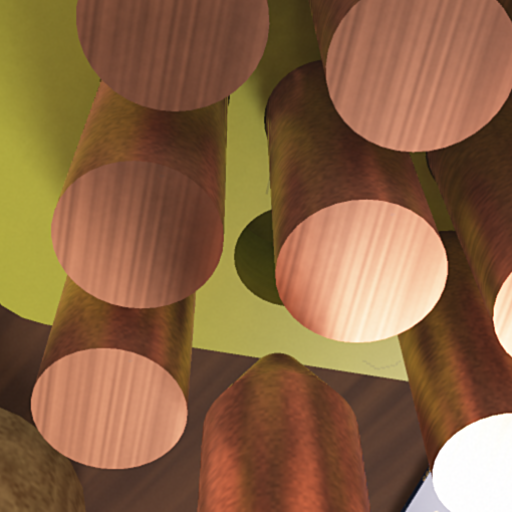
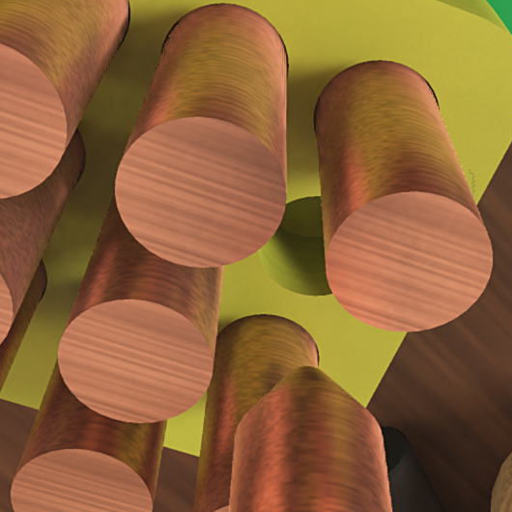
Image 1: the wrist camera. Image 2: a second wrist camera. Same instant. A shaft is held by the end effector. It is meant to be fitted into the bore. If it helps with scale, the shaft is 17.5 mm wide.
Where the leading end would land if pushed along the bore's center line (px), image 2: (303, 264)
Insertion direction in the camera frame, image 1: [0.03, -0.43, 0.90]
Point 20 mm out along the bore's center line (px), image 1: (302, 342)
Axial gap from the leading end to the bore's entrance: 28 mm
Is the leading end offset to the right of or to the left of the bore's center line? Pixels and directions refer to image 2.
Left
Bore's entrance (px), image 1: (294, 257)
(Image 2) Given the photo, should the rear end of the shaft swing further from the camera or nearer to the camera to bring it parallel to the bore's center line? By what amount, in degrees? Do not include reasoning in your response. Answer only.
1° nearer
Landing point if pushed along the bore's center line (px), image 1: (270, 249)
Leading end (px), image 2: (306, 384)
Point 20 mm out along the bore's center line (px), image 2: (321, 327)
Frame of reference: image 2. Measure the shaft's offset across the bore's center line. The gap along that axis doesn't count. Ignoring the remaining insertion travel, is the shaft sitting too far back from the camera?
Yes.
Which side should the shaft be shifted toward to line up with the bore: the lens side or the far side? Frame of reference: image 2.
the lens side
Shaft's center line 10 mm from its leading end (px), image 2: (308, 442)
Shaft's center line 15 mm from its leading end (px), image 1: (281, 465)
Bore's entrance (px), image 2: (316, 247)
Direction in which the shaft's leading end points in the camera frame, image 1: [0.04, -0.43, 0.90]
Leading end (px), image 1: (277, 372)
